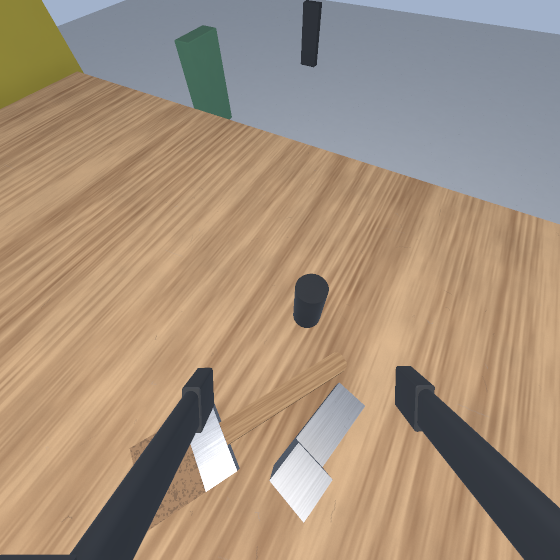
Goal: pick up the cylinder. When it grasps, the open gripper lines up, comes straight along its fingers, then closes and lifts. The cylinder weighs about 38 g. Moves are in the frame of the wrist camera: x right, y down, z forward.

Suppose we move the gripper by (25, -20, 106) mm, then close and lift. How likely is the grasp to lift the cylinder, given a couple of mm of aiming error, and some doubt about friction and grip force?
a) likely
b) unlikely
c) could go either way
c

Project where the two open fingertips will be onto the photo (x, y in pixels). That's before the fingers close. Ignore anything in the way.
(268, 319) and (369, 317)

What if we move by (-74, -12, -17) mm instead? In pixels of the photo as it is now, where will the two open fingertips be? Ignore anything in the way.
(47, 377) and (253, 375)

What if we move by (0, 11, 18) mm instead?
(221, 392) and (380, 390)

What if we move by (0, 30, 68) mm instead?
(236, 388) and (355, 387)

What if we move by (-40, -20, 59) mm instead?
(182, 328) and (307, 327)
